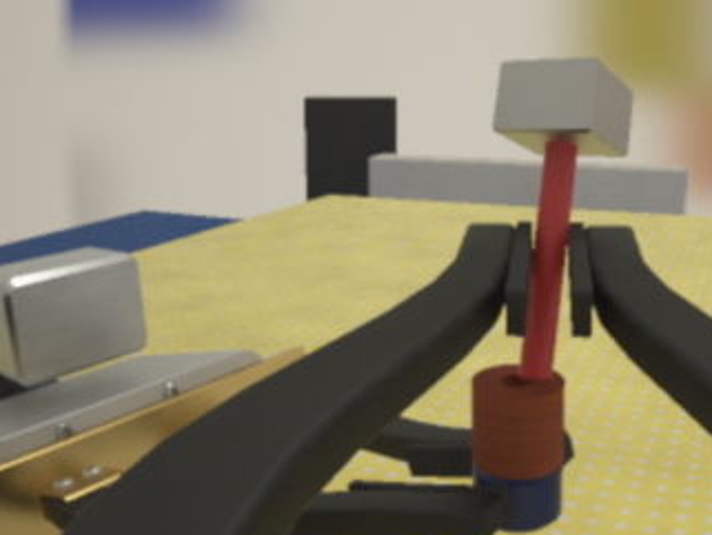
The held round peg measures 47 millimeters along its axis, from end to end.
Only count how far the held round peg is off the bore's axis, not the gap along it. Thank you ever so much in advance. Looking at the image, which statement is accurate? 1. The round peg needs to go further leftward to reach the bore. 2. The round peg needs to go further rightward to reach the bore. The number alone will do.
1
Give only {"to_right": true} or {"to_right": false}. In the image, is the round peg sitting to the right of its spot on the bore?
{"to_right": true}
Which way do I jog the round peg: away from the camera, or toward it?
away
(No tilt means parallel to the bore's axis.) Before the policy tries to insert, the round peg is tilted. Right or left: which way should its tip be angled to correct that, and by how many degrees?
Right, 6 degrees
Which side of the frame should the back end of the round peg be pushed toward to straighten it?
Left
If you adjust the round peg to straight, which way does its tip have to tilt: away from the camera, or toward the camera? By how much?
Away from the camera, 18 degrees
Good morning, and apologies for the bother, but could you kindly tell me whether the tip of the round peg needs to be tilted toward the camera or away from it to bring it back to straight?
Away
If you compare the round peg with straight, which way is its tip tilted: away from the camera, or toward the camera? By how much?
Toward the camera, 18 degrees
